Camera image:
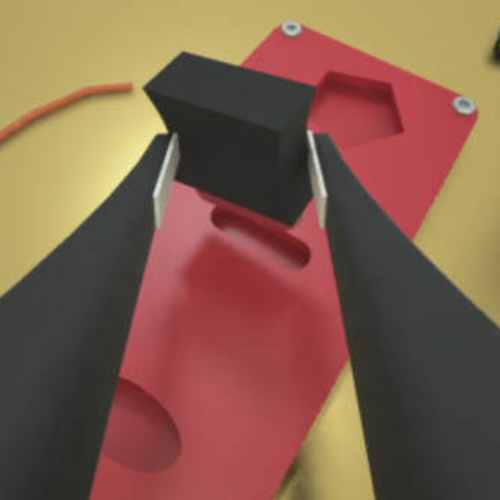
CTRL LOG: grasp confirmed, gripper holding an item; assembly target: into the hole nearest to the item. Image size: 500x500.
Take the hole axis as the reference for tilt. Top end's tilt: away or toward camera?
away

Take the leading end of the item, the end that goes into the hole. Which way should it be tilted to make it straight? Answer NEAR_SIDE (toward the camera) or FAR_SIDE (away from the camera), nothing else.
FAR_SIDE

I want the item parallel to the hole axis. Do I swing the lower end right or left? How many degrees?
Left, 10°

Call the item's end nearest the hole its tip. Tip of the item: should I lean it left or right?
Left.

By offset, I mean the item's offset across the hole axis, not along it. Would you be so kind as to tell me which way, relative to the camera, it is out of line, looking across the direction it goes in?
Toward the camera

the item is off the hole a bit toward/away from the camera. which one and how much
toward, 1.9 mm

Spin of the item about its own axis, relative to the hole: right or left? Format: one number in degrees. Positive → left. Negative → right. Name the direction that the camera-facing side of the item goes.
-1

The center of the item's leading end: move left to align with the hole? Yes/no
No

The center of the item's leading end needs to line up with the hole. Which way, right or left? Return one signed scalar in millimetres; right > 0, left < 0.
3.2

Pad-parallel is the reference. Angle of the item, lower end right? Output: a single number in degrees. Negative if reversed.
7

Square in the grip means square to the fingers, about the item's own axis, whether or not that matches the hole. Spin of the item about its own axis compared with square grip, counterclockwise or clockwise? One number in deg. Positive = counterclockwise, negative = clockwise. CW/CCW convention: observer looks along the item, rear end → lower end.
-32
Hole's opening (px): [259, 234]
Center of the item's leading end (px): [249, 202]
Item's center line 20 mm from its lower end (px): [237, 140]
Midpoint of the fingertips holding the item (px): [242, 144]
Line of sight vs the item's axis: 42°
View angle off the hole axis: 30°
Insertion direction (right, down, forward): [-0.03, 0.62, 0.79]
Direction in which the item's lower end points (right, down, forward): [0.12, 0.72, 0.68]
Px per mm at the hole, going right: 3.8
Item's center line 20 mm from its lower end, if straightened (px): [252, 150]
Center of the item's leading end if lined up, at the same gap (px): [263, 196]
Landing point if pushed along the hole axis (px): [247, 240]
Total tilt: 12°
